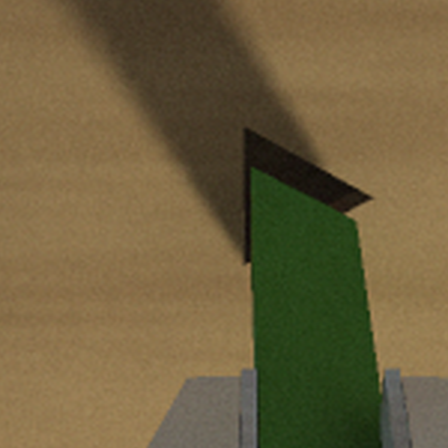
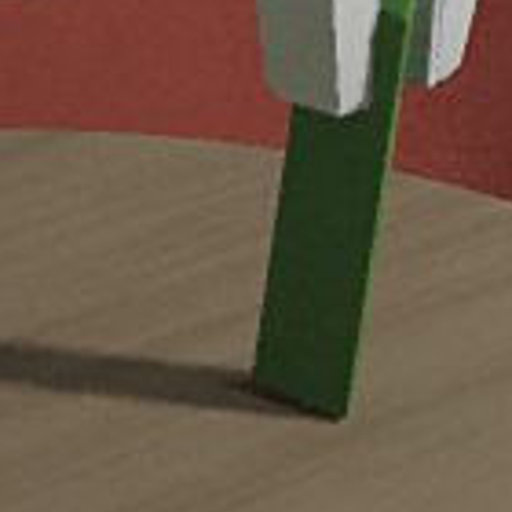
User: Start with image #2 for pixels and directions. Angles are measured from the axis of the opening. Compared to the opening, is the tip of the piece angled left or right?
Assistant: Left.

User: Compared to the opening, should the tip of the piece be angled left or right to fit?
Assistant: Right.

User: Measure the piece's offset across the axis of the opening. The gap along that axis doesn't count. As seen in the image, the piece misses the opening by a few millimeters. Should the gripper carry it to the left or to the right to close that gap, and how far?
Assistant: To the left, 1.5 mm

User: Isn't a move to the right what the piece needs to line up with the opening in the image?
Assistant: No

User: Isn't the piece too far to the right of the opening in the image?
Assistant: Yes

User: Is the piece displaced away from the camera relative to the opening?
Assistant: No
